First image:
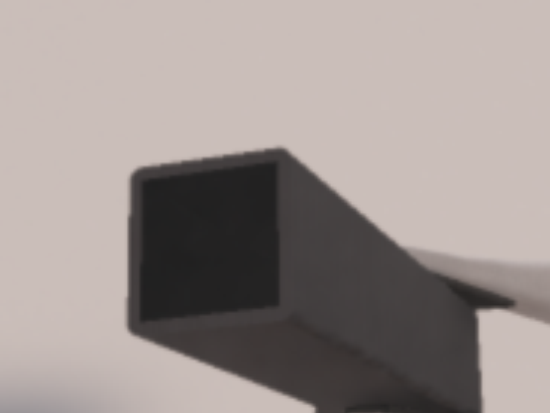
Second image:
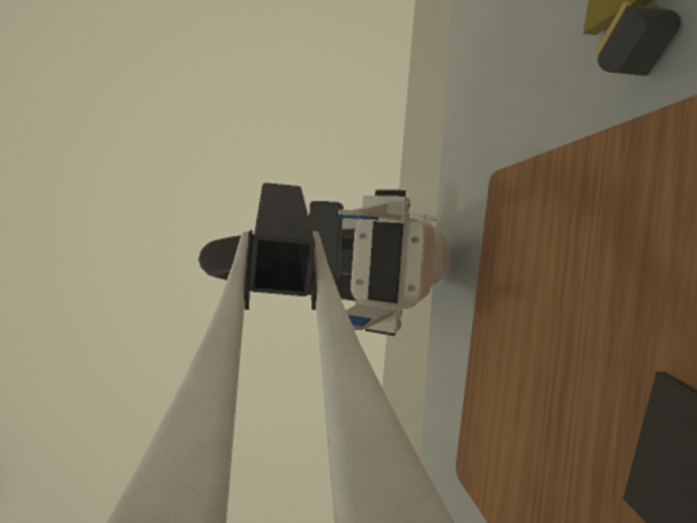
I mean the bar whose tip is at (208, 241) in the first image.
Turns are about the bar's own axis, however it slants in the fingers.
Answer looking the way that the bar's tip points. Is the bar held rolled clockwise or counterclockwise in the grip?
Clockwise
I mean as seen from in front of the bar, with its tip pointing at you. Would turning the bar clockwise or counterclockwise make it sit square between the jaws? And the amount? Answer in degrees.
Clockwise, 6 degrees
